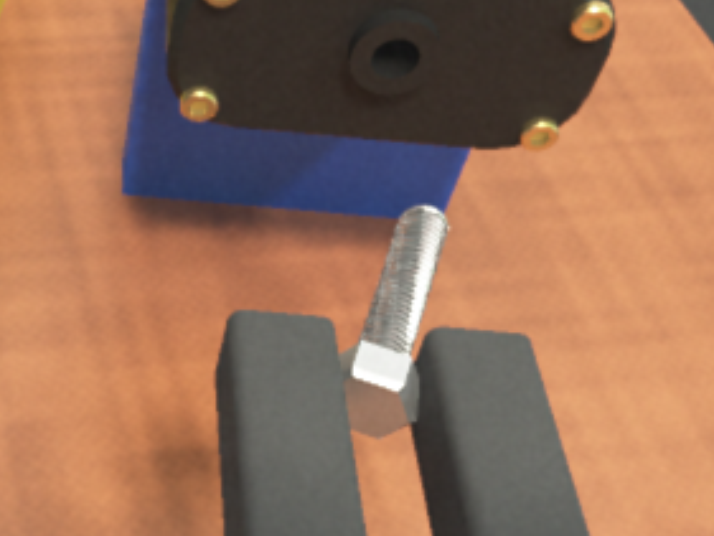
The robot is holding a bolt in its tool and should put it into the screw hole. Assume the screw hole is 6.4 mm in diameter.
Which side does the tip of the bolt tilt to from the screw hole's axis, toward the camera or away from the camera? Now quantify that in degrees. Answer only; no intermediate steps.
9° away

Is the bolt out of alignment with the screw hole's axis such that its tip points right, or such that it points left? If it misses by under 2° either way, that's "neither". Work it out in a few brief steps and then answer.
Tip at (423, 224)
30 mm back along its center line: (368, 399)
If it were straight, that would be at (458, 423)
The difference has a component of 84.6 px left
At about 9.76 px/mm, that's 84.6 / 9.76 = 8.7 mm
Its tail end leans asin(8.7 / 30) = 17° that way, so its tip points right
Answer: Right

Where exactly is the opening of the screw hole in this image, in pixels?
(395, 59)

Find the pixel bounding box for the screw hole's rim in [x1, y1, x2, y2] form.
[371, 39, 419, 78]

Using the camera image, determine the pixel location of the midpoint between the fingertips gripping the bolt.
(367, 348)

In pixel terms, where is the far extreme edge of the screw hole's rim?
(398, 77)

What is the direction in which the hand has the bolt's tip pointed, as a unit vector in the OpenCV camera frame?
[0.37, -0.70, 0.61]

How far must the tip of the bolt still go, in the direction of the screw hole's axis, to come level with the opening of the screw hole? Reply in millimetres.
31.6 mm

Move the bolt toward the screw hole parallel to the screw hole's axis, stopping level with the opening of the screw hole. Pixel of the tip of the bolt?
(395, 59)
